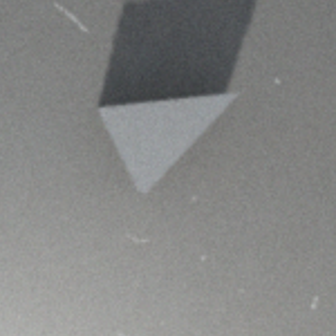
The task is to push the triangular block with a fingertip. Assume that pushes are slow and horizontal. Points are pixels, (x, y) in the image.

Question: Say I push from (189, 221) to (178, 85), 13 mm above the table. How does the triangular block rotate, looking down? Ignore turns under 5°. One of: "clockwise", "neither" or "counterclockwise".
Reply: counterclockwise
